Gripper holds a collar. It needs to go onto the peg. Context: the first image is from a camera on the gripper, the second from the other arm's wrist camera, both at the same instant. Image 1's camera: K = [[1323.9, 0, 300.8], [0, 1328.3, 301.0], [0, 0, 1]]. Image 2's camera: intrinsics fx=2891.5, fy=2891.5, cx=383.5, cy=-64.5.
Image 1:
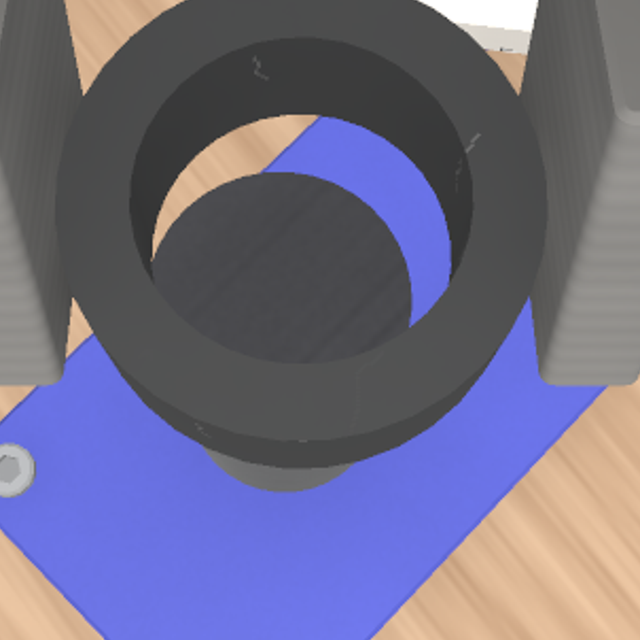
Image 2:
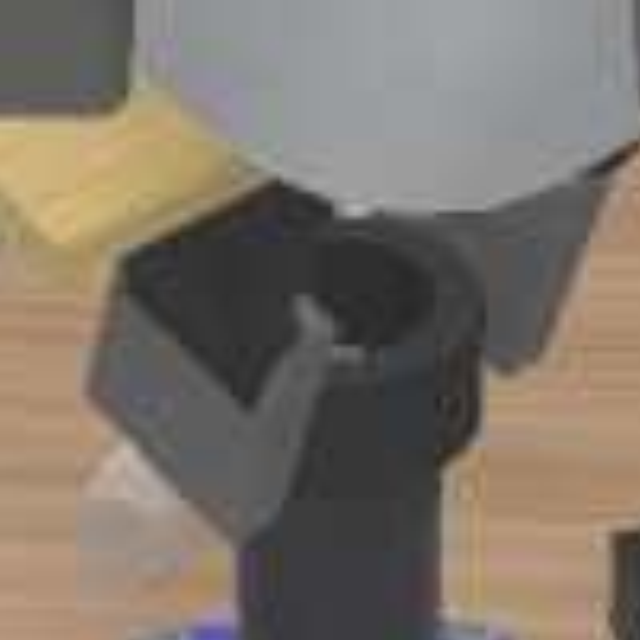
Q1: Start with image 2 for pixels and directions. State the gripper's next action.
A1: Shift the collar 1.0 mm right and 1.8 mm away from the camera. Then slide it straight on.
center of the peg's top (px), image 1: [278, 297]
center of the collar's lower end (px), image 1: [301, 254]
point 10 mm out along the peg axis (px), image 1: [276, 265]
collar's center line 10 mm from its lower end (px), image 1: [301, 214]
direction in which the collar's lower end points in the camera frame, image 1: [0.00, 0.25, 0.97]
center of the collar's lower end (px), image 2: [326, 408]
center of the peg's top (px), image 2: [336, 483]
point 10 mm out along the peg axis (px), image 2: [335, 407]
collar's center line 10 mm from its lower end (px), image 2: [325, 329]
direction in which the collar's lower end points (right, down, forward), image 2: [0.01, 0.91, 0.42]
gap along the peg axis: 11.1 mm
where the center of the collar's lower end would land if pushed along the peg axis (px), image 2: [327, 493]
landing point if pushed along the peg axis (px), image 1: [301, 291]
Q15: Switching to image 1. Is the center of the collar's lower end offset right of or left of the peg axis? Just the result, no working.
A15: right
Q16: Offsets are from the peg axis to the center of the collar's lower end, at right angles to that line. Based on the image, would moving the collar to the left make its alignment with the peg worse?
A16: No
